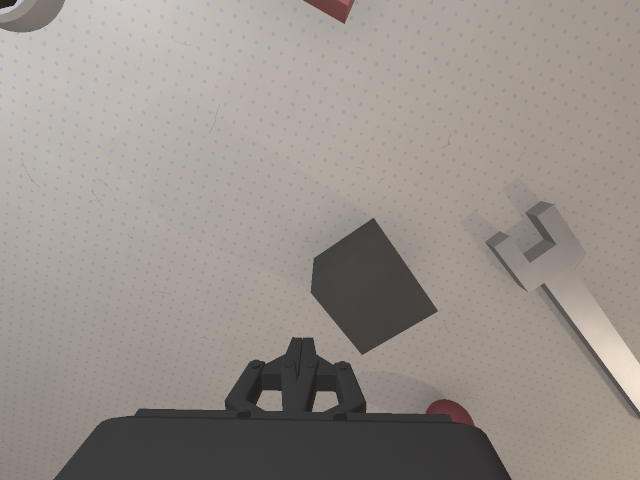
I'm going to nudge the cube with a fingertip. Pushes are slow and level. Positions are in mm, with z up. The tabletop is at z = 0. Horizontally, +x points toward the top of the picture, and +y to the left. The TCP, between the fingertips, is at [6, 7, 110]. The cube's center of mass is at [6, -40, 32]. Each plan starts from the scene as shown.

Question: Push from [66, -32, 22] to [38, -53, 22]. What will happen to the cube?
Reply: It slides, and turns clockwise by about 20° (seen from above).

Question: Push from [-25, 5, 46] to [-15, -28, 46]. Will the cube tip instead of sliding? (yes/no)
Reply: no

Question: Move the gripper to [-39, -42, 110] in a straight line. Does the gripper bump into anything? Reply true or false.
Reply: false
